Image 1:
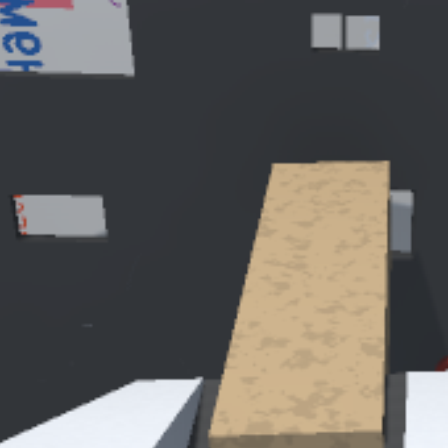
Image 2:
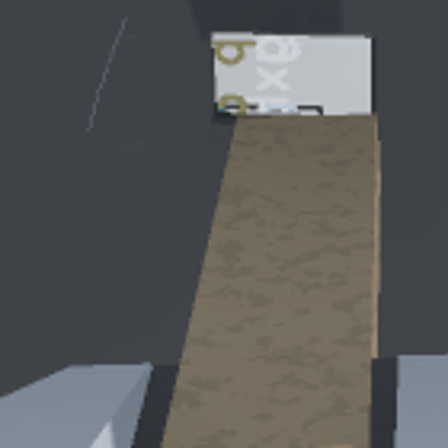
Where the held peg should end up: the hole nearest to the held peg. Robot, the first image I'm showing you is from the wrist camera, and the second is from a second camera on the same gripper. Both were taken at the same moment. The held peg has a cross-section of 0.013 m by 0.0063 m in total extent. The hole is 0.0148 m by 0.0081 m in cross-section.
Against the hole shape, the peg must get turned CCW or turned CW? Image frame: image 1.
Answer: CW
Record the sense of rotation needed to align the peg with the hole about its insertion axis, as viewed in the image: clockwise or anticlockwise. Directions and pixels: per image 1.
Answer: clockwise
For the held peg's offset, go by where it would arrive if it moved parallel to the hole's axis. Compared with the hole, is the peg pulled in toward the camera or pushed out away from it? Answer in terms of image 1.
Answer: Pulled in
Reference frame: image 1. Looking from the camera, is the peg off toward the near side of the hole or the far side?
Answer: Near side
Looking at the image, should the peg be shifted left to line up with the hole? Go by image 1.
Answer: No
